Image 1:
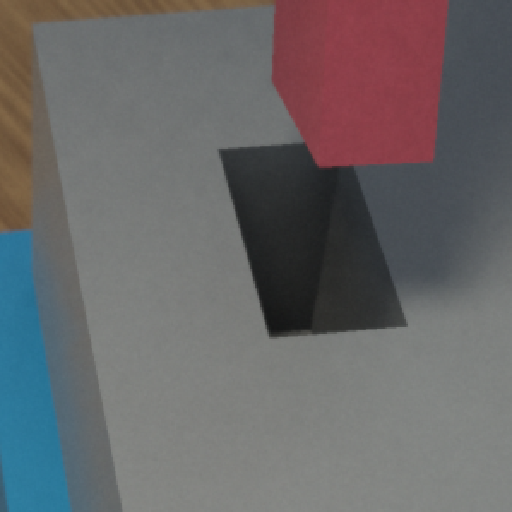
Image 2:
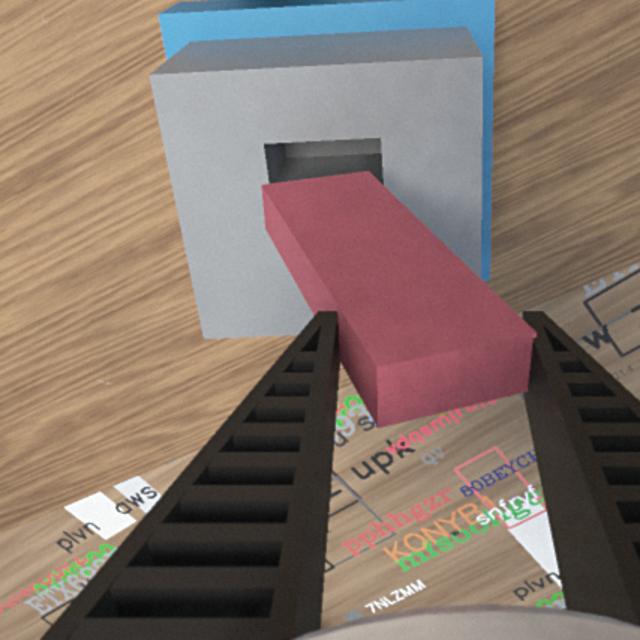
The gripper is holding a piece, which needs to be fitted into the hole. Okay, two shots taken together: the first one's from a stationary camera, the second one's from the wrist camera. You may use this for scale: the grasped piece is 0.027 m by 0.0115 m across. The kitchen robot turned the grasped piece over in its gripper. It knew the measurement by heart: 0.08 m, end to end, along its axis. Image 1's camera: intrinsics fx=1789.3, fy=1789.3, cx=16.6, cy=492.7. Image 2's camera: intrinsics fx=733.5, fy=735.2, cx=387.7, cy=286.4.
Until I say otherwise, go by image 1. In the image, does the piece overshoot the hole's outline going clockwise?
Yes.
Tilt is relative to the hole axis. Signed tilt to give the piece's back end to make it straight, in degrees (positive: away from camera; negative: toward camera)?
-20°
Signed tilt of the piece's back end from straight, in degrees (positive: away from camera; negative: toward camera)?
+20°
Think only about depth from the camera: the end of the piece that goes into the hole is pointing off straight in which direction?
Toward the camera
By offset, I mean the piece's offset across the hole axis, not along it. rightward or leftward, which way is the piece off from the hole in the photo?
rightward
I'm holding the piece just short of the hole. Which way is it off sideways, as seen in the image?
Right.
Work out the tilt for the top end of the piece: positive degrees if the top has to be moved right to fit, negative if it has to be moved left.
+6°
